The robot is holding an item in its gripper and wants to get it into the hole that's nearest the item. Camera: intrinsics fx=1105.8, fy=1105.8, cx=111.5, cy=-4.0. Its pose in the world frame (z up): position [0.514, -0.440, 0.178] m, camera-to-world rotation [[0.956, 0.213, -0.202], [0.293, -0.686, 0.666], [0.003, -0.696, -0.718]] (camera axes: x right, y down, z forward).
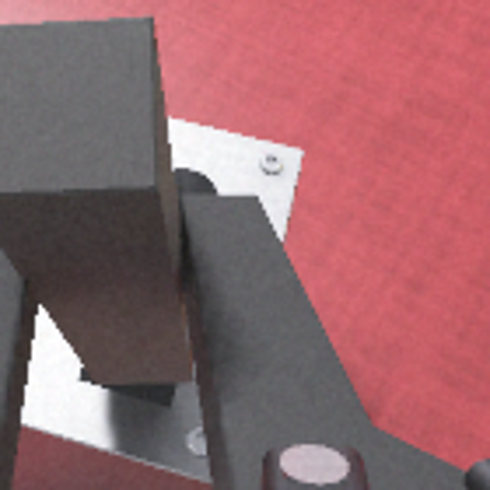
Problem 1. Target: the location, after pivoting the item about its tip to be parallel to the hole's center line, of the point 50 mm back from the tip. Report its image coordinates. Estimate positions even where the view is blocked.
(152, 150)
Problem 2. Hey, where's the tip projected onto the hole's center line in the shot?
(137, 333)
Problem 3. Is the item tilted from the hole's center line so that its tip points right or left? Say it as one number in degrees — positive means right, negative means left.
4
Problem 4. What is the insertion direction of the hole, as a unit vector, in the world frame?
[0.00, 0.00, -1.00]
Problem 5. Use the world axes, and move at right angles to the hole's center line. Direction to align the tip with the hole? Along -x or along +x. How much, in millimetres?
-x, 1 mm
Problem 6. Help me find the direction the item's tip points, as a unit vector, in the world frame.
[0.01, 0.30, -0.95]
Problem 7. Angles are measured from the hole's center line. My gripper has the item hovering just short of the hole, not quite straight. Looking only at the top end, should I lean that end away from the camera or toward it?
Away from the camera.
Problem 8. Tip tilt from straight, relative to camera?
17° away from the camera.
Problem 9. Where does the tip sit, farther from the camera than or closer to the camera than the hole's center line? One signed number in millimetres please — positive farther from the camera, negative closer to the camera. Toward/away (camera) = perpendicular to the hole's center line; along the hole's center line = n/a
0
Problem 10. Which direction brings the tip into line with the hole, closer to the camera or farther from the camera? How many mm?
0 mm
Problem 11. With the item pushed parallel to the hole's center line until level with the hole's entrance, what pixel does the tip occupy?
(142, 351)
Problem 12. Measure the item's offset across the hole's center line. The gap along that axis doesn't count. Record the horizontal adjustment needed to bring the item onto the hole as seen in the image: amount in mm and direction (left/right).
1 mm left
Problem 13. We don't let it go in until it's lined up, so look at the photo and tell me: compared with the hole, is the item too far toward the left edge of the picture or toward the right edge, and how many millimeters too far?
Toward the right edge, 1 mm
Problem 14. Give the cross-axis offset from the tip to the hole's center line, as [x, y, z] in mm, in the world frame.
[-1.0, -0.1, 0.0]
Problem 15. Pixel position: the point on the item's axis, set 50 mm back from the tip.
(116, 256)
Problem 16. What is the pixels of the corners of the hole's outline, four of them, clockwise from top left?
(105, 296), (194, 321), (170, 407), (77, 380)
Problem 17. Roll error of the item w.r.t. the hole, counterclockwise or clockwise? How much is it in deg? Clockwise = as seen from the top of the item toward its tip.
counterclockwise, 17 deg
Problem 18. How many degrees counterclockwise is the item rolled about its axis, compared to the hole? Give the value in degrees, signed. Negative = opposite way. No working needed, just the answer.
17
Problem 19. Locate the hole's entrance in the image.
(136, 350)
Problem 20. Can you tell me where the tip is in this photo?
(143, 333)
